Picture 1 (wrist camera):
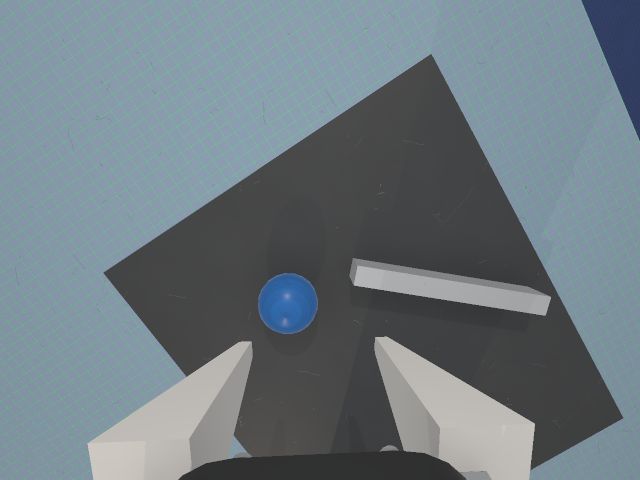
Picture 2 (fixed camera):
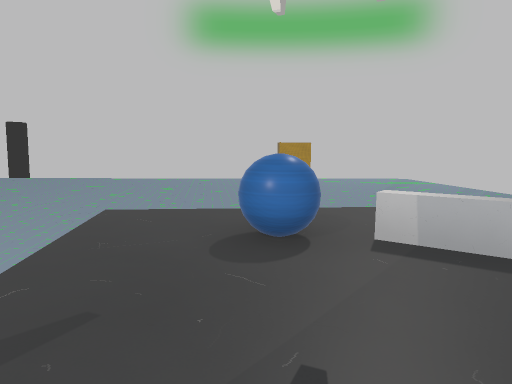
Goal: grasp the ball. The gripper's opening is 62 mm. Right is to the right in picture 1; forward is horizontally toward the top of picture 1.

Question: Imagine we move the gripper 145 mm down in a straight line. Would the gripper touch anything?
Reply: Yes
